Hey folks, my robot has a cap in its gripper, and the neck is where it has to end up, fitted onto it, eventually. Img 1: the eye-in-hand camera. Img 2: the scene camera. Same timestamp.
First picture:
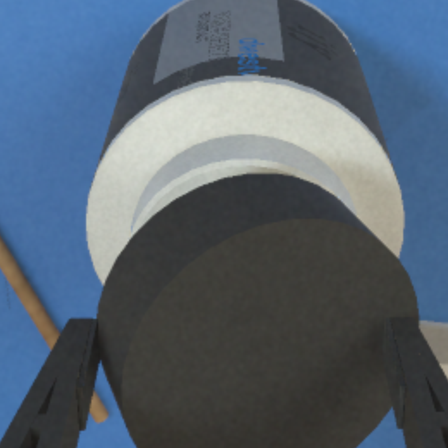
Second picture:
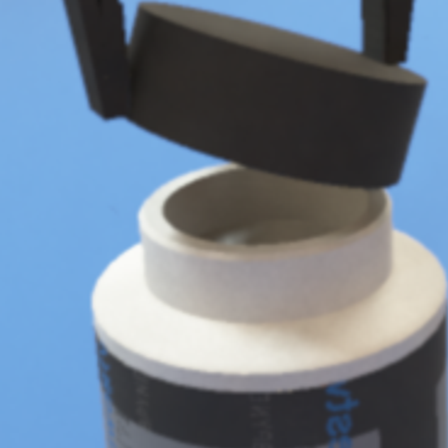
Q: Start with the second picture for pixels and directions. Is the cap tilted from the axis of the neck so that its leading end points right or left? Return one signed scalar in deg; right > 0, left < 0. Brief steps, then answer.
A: Leading end at (257, 140)
10 mm back along its center line: (272, 83)
If it were straight, that would be at (254, 83)
The difference has a component of 18.5 px right
At about 6.02 px/mm, that's 18.5 / 6.02 = 3.1 mm
Its rear end leans asin(3.1 / 10) = 18° that way, so its leading end points left
Answer: -18
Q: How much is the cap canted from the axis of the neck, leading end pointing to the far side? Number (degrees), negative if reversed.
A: -9
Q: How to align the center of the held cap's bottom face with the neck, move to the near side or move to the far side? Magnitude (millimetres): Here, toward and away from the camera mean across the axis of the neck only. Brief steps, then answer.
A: The second picture: leading end at (257, 140), neck at (265, 201)
The first picture: leading end at (239, 306), neck at (245, 270)
Let g be the gap along the axis, d the offset away from the second picture's camera, and s the offset to the right in the second picture
s ≈ -0.8 mm
In the second picture it looks 10.2 mm out along the axis: 0.93 g + 0.38 d = 10.2
In the first picture it looks 6.0 mm out along the axis: 0.51 g - 0.78 d + 0.37 s = 6.0
Solving: g = 11.3 mm, d = -0.7 mm
Answer: Far side, 0.7 mm
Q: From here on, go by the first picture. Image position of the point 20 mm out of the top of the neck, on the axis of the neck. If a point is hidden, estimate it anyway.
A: (246, 334)
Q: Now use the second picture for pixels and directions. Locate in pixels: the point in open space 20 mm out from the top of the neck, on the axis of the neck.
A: (259, 89)
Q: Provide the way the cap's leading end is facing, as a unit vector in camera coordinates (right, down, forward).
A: [-0.26, 0.96, 0.11]
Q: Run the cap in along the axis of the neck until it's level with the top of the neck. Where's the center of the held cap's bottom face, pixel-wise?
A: (260, 203)
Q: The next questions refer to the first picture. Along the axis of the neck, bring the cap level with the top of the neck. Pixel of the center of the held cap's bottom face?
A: (239, 271)
